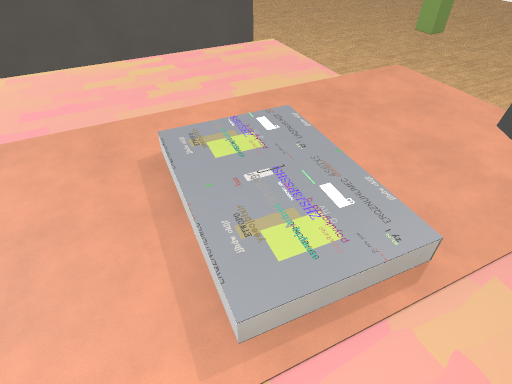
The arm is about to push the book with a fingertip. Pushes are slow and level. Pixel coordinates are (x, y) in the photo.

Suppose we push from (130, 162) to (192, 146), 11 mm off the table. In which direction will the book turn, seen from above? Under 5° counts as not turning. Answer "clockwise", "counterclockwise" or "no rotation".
clockwise
